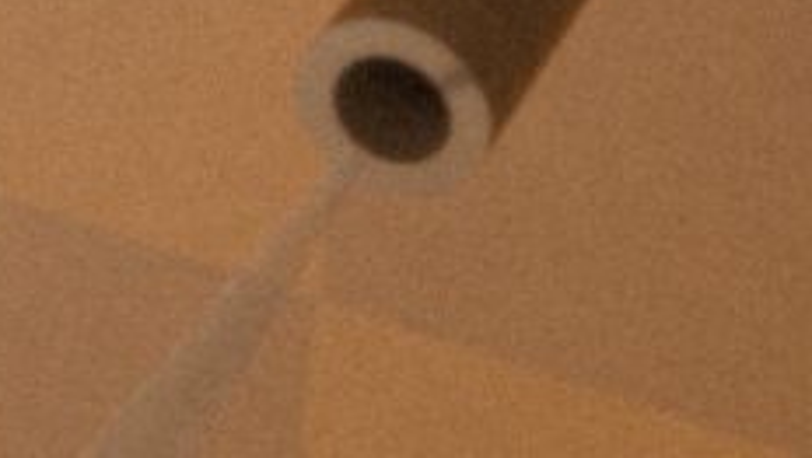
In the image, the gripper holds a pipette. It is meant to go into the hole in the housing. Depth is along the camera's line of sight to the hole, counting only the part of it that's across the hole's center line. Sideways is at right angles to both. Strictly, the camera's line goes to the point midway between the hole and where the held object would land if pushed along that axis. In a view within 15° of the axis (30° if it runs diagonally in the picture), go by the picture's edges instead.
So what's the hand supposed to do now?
It's lined up and straight, so guide it straight in.
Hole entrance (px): (391, 110)
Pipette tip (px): (350, 163)
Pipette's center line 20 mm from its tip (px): (161, 426)
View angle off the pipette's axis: 42°
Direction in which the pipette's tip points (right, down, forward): [0.27, -0.40, 0.88]
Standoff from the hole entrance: 5 mm
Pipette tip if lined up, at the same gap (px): (354, 161)
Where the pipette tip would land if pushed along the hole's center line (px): (388, 111)
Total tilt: 0°
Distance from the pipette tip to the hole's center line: 0 mm
